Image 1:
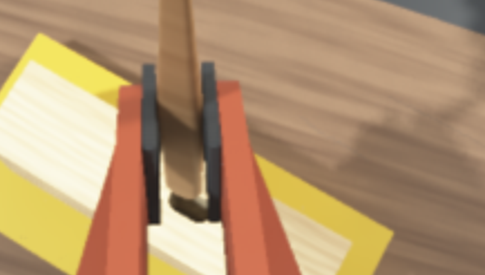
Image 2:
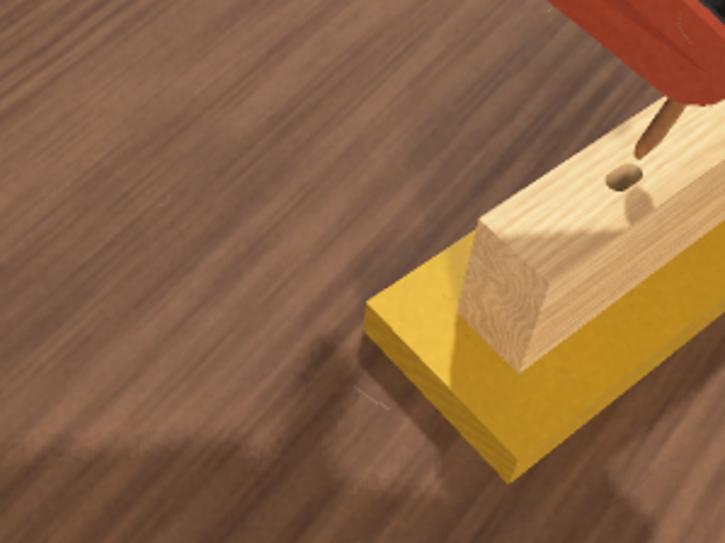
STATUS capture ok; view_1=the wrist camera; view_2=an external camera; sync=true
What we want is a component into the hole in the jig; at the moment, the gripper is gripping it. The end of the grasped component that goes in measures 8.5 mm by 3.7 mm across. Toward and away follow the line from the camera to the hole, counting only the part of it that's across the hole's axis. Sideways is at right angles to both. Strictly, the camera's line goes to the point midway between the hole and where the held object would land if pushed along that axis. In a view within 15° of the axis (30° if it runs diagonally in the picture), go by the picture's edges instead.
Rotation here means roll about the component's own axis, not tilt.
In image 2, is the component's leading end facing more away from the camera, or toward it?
away
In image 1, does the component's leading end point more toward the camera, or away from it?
away
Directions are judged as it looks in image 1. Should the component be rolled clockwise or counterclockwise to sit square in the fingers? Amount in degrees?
counterclockwise, 26.3°
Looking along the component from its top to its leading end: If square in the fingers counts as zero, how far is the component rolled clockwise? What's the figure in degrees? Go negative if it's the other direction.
+26.3
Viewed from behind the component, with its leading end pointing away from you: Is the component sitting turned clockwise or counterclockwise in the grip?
clockwise
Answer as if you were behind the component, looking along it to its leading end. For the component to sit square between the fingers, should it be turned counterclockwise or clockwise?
counterclockwise
